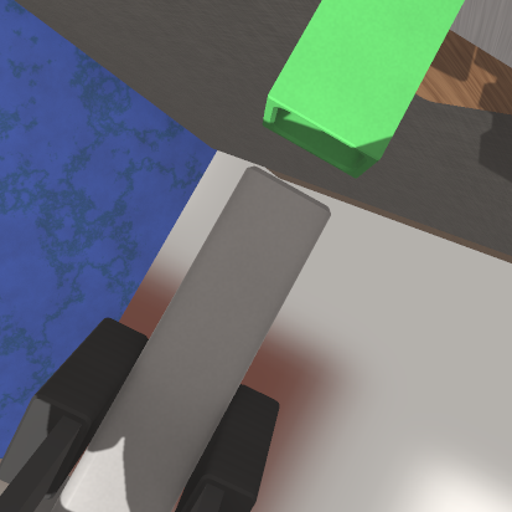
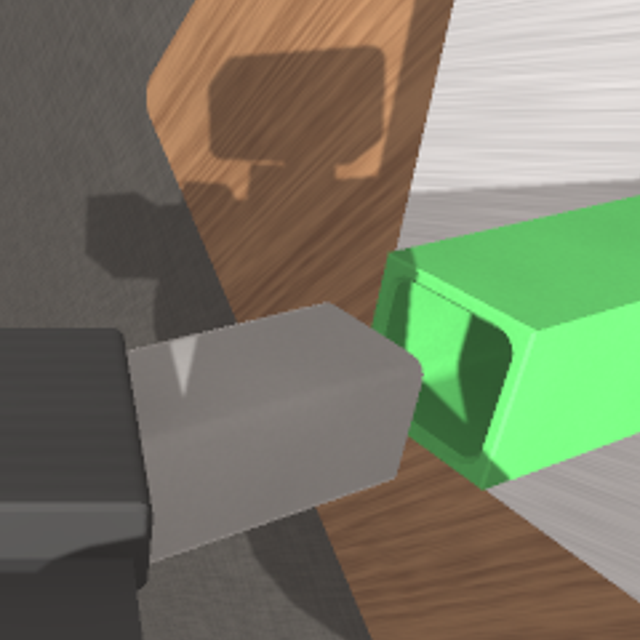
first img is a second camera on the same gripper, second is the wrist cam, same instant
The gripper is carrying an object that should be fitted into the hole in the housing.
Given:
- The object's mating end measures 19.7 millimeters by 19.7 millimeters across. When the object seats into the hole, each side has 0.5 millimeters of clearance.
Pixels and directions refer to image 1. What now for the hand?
It's lined up and straight, so guide it straight in.
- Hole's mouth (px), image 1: [316, 142]
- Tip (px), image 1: [288, 191]
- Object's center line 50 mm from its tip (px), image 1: [171, 403]
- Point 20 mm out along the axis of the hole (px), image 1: [272, 221]
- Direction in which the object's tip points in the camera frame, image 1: [0.46, -0.87, 0.16]
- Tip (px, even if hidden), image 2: [362, 388]
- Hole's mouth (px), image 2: [432, 369]
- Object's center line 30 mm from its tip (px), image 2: [178, 442]
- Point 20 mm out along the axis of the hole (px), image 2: [321, 402]
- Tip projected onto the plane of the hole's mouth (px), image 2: [430, 368]
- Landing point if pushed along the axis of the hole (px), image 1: [316, 142]
